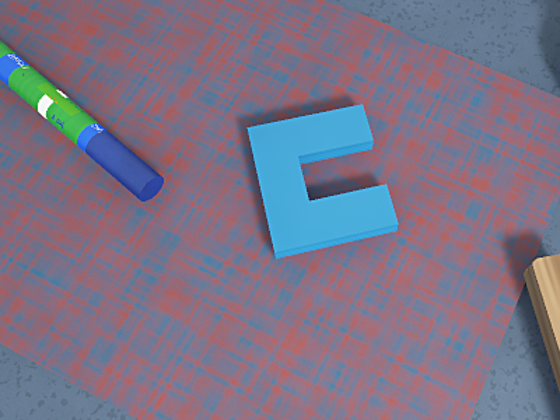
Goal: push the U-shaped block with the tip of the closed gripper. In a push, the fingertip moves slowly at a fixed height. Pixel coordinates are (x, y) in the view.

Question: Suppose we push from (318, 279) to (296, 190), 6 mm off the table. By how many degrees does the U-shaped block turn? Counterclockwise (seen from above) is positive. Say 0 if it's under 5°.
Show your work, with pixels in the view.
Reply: In the view, it goes mostly up.
The center of mass is at (314, 180).
The push's line passes left of the center of mass.
Pushing up, left of the center of mass, turns it clockwise.
Answer: -21
